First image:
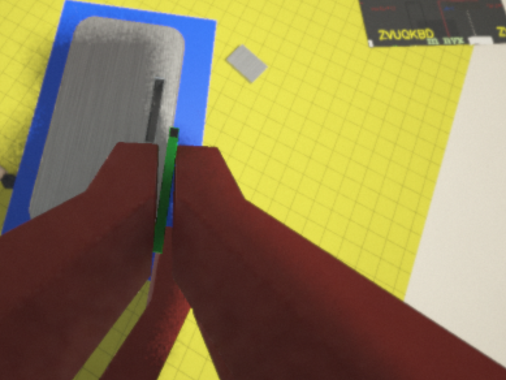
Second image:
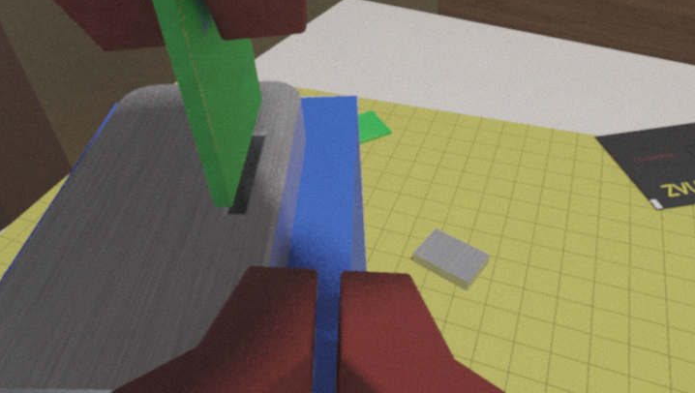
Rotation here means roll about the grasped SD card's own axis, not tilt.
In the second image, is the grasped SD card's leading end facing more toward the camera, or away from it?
Away
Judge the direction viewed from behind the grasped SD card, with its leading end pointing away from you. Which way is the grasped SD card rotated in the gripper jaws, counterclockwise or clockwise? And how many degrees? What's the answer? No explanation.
Clockwise, 6 deg
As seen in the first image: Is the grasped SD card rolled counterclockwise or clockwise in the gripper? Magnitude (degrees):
Clockwise, 6 deg
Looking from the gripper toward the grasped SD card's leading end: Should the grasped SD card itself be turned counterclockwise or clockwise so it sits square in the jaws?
Counterclockwise
